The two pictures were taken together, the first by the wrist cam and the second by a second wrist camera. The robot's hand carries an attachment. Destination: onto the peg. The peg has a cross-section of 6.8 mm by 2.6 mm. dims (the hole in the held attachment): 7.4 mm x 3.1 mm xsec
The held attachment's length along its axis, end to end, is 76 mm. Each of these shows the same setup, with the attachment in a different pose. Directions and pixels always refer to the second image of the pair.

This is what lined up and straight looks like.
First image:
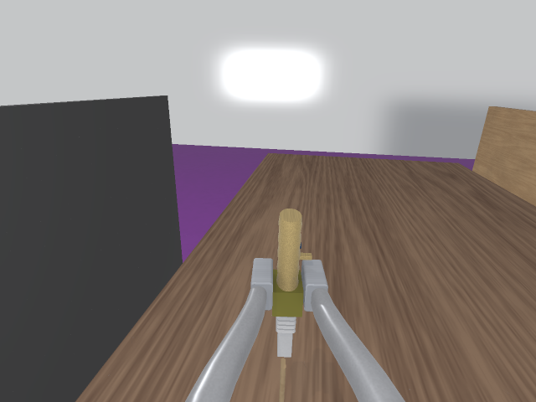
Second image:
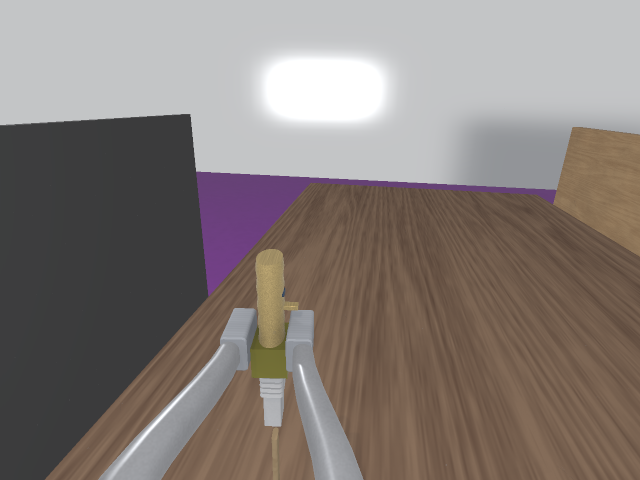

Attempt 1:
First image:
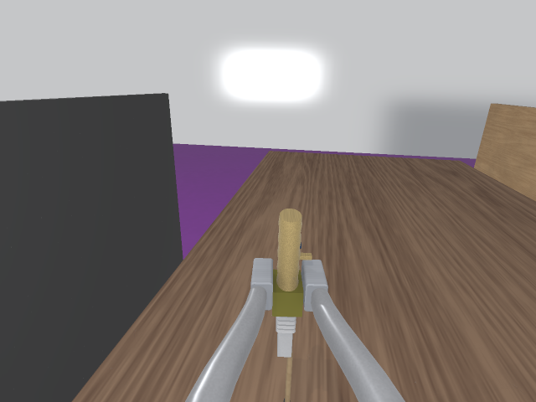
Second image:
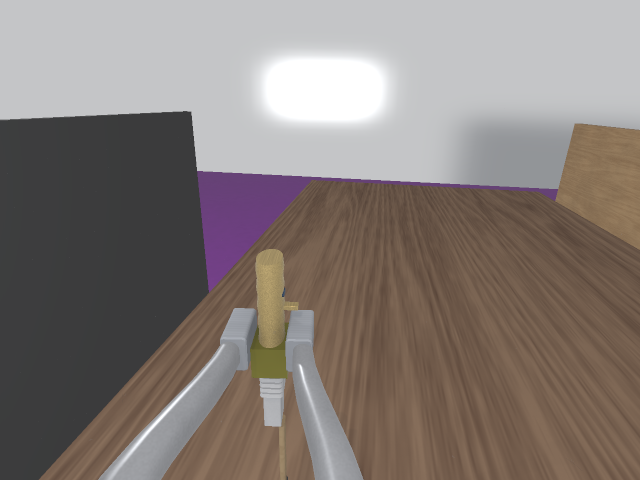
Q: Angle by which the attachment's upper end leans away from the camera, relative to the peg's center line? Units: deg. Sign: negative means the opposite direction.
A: 0

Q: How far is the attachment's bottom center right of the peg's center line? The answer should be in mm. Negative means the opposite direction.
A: -3

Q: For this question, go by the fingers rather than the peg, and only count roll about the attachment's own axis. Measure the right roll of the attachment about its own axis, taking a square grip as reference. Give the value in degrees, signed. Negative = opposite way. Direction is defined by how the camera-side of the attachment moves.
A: 0

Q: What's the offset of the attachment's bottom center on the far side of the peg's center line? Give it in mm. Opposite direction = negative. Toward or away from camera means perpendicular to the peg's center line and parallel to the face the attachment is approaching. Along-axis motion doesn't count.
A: 0
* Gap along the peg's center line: 3 mm

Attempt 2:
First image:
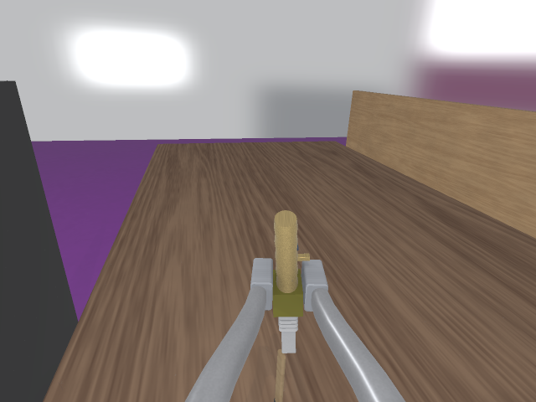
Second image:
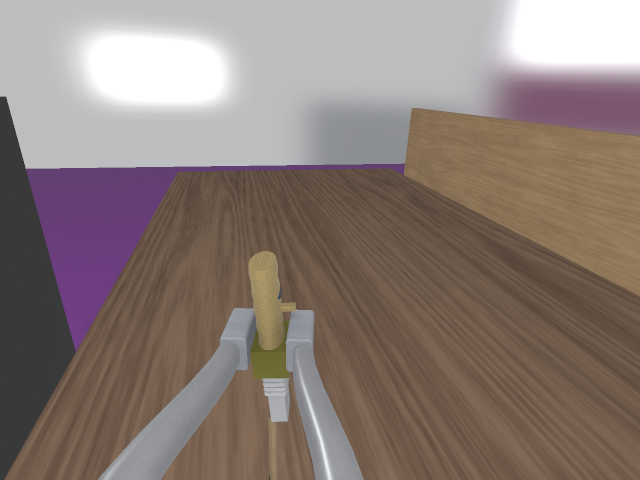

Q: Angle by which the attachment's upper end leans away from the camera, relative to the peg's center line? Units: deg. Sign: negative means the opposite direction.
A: -2

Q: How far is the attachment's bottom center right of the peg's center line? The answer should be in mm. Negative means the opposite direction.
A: +4

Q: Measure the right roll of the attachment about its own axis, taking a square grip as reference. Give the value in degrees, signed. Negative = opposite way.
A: 0

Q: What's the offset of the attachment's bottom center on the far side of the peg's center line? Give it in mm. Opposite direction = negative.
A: +2
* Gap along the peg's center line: 4 mm

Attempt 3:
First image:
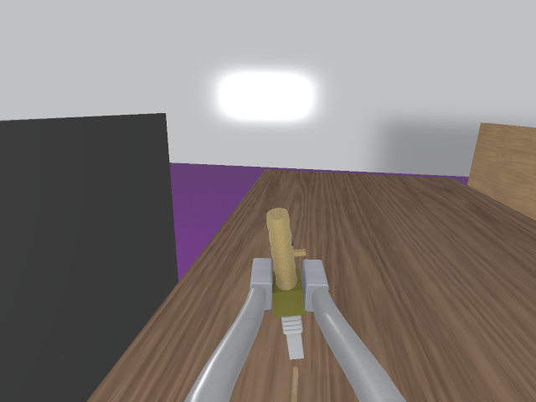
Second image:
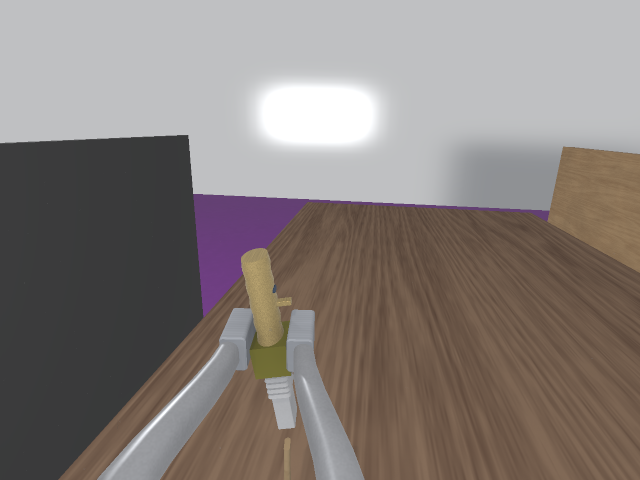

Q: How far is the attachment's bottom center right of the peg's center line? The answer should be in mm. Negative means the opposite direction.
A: 0

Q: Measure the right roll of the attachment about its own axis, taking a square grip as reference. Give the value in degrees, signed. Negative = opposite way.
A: 0

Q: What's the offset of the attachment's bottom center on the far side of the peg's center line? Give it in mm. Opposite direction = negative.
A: +4
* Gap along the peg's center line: 10 mm

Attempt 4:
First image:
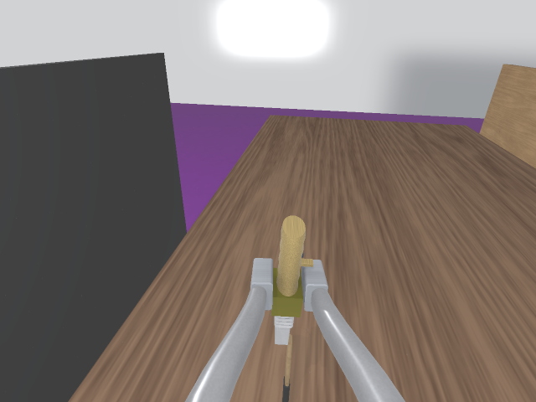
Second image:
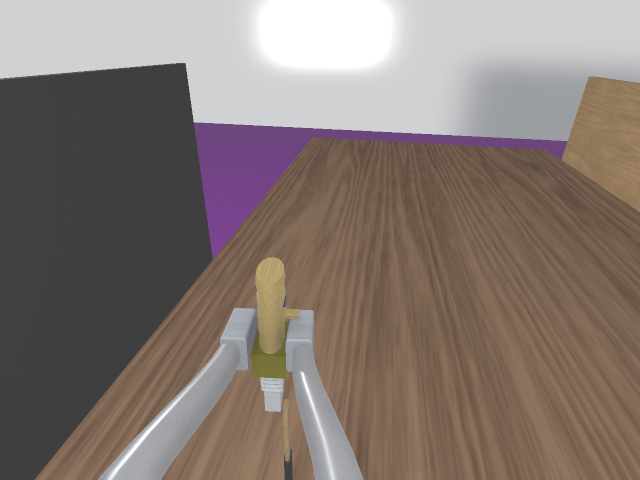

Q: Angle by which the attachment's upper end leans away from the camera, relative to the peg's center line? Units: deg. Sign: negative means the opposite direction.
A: -5

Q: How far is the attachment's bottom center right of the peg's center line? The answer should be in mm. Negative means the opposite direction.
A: -5

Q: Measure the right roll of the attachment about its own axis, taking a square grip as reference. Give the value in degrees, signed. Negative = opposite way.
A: 0
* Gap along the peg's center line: 4 mm

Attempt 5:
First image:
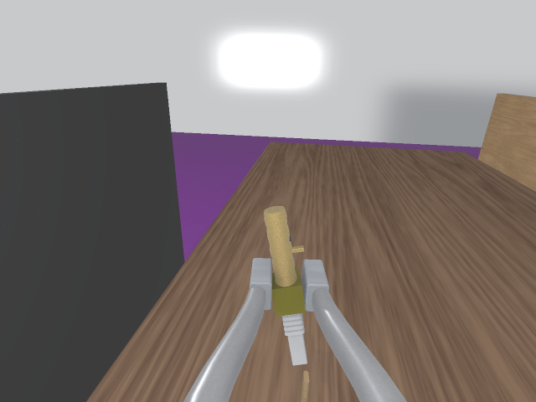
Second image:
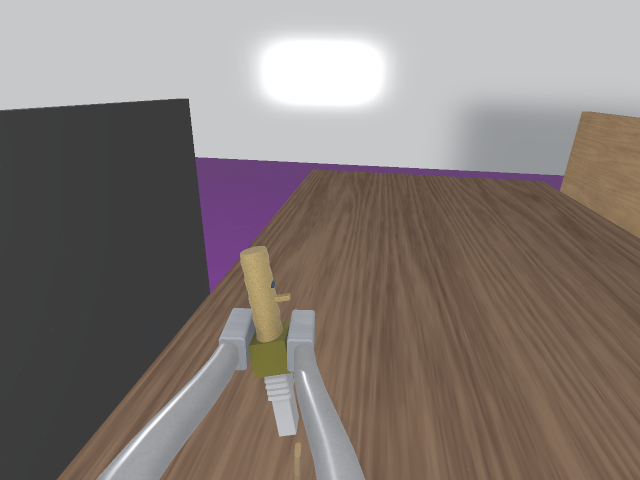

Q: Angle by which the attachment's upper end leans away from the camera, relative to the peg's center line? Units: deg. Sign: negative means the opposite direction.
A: +14

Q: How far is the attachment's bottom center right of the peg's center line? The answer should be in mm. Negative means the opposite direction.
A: -3

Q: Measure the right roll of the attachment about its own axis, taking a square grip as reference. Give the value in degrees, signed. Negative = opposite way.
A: -1

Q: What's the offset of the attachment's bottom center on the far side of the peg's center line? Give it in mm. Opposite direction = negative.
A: +4
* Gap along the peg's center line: 9 mm
